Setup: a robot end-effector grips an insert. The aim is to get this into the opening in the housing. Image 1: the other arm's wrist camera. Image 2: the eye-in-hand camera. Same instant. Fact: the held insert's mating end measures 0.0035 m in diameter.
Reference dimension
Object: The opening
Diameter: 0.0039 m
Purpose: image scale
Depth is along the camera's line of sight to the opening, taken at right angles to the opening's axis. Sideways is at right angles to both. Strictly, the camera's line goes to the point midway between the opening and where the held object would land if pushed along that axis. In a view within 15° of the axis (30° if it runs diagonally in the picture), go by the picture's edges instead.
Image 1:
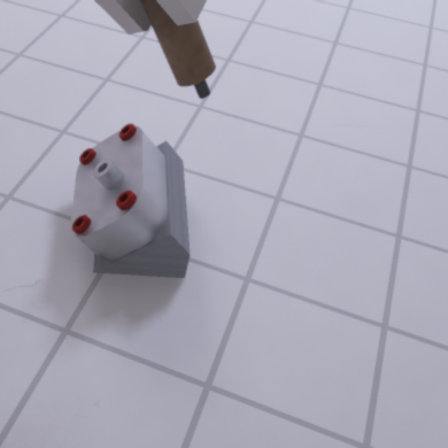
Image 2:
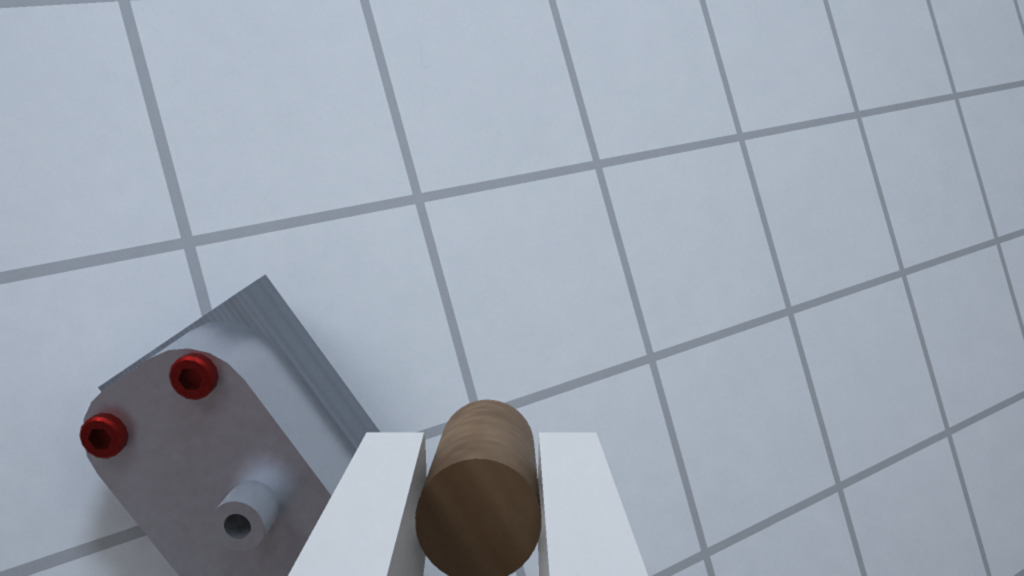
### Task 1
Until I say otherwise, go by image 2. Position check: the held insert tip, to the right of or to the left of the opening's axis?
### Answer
right

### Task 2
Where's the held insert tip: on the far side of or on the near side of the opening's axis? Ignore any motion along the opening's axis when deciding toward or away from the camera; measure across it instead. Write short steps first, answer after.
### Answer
Image 2: leading end at (489, 433), opening at (237, 526)
Image 1: leading end at (204, 95), opening at (102, 167)
Let g be the gap along the axis, d the offset away from image 2's camera, and s the offset to the right in image 2
s ≈ 22.9 mm
In image 2 it looks -25.6 mm out along the axis: 0.59 g + 0.8 d - 0.12 s = -25.6
In image 1 it looks -5.3 mm out along the axis: 0.88 g - 0.47 s = -5.3
Solving: g = 6.2 mm, d = -33.1 mm
Answer: near side

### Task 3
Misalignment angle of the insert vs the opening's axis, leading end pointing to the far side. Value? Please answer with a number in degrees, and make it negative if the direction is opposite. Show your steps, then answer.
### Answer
Leading end at (489, 433)
30 mm back along its center line: (480, 507)
If it were straight, that would be at (451, 566)
The difference has a component of 61.5 px to the near side
At about 9.79 px/mm, that's 61.5 / 9.79 = 6.3 mm
Its back end leans asin(6.3 / 30) = 12° that way, so its leading end points to the far side
Answer: 12
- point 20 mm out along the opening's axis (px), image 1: (60, 123)
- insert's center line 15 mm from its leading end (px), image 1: (184, 45)
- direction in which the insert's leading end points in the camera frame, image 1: [0.44, 0.68, 0.58]
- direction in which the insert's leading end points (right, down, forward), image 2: [0.00, -0.06, 1.00]
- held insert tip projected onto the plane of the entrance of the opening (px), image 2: (494, 414)
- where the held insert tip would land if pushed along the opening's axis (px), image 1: (216, 111)
